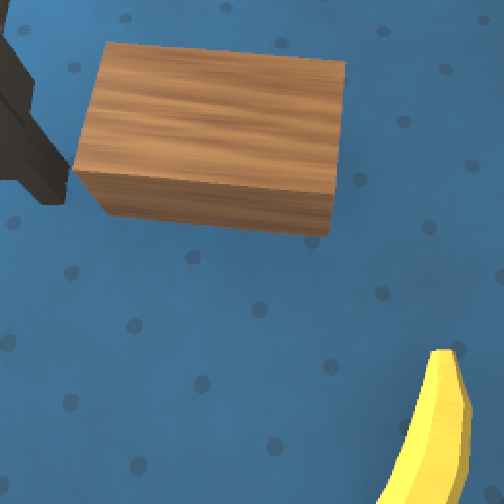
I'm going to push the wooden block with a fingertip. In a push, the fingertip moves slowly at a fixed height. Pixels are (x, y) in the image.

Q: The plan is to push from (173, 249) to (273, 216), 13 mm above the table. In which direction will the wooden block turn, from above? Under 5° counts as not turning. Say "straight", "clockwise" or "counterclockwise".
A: counterclockwise
